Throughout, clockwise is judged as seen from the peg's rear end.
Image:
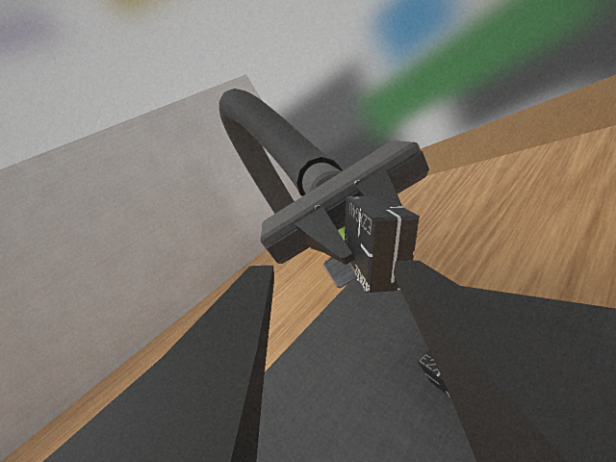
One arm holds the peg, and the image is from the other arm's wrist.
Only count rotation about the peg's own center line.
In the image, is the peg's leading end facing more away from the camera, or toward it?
toward

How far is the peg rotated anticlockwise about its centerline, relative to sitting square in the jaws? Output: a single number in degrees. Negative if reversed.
31
